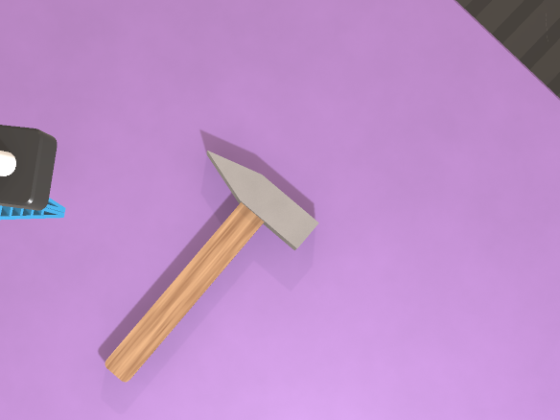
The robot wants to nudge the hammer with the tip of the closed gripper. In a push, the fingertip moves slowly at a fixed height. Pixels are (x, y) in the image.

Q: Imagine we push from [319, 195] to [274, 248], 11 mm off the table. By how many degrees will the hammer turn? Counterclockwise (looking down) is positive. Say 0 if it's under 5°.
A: -46
